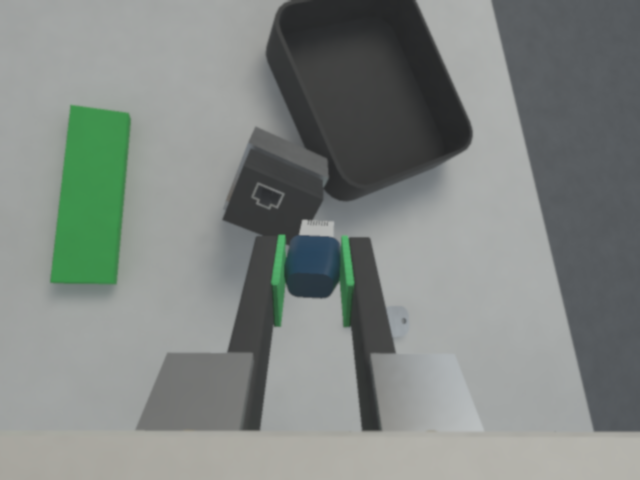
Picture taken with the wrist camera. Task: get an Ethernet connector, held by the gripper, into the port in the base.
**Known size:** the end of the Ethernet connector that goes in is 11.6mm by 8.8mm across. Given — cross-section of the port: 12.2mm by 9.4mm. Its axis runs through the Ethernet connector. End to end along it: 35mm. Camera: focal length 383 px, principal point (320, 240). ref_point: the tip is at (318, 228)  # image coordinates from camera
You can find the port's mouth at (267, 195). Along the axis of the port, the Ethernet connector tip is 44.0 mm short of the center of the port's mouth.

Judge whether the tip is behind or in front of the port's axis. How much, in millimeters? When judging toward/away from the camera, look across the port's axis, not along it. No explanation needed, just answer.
in front, 11.4 mm

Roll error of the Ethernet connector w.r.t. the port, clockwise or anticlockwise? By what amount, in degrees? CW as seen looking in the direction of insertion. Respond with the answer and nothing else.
anticlockwise, 24 degrees
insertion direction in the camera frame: [-0.01, -0.54, 0.84]
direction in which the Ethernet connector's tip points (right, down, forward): [0.06, -0.51, 0.86]
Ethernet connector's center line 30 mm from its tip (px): (311, 275)
